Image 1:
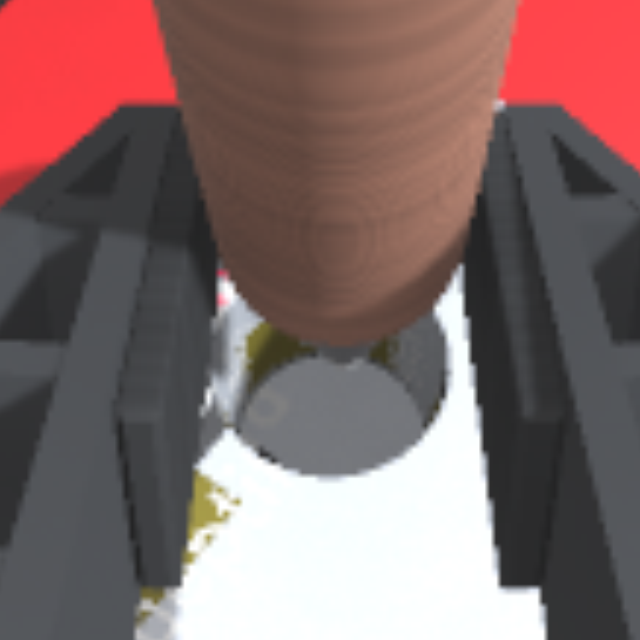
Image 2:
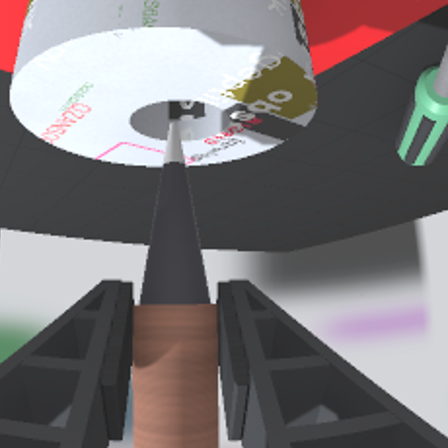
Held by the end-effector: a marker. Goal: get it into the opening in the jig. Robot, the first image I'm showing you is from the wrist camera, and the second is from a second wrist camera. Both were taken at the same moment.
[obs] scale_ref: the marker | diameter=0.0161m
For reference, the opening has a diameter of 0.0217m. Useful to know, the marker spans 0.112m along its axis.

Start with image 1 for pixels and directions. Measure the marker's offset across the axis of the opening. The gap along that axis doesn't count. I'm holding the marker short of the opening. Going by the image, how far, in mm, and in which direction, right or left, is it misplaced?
1.2 mm, right

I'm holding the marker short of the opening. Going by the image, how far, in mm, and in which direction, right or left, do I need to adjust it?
1.2 mm, left
